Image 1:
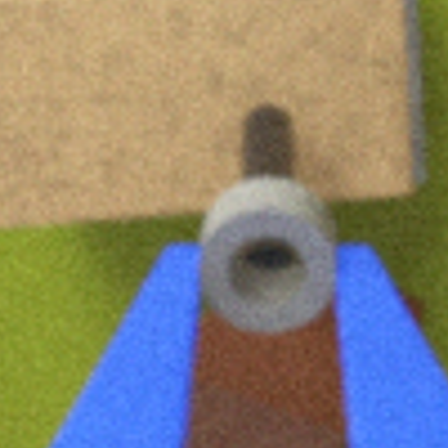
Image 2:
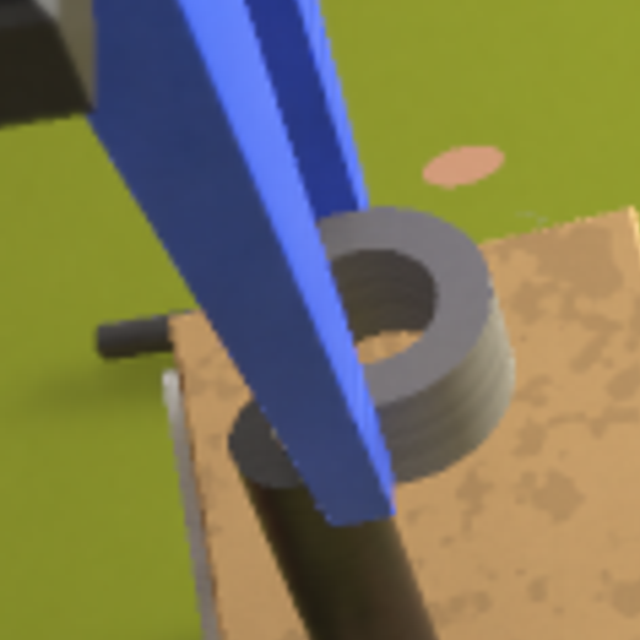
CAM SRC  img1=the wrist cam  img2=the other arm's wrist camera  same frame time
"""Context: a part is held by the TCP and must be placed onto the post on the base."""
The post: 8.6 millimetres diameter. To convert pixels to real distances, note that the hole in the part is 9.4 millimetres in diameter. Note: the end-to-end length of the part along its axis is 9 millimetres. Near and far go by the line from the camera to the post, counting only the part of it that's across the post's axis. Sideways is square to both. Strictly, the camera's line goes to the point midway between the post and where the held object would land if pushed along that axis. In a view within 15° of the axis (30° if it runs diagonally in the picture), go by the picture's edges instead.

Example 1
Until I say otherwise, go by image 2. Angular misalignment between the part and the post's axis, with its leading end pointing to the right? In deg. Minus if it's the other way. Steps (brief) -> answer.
Leading end at (391, 388)
10 mm back along its center line: (361, 295)
If it were straight, that would be at (360, 300)
The difference has a component of 2.2 px to the right
At about 16.06 px/mm, that's 2.2 / 16.06 = 0.1 mm
Its rear end leans asin(0.1 / 10) = 1° that way, so its leading end points to the left
=> -1
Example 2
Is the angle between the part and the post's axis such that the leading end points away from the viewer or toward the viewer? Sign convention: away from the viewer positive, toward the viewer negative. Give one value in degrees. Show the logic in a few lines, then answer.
If it were straight, the part would be seen about 36° from end-on
It's seen about 39° from end-on
Its rear end leans 39 - 36 = 3° away from the viewer, so its leading end points toward the viewer
=> -3
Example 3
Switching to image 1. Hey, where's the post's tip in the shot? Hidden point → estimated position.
(267, 274)
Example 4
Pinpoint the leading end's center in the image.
(270, 237)
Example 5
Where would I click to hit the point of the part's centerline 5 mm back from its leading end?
(268, 256)
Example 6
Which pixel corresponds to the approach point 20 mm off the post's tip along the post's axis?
(267, 358)
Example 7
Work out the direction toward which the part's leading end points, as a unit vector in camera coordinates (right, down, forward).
[0.04, -0.41, 0.91]
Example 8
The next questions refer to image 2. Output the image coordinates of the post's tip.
(293, 433)
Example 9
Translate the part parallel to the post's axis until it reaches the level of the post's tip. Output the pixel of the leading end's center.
(402, 418)
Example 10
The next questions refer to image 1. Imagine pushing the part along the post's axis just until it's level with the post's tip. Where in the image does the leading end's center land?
(270, 224)
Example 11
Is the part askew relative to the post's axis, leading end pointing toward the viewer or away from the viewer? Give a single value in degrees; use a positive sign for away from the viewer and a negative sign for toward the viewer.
0
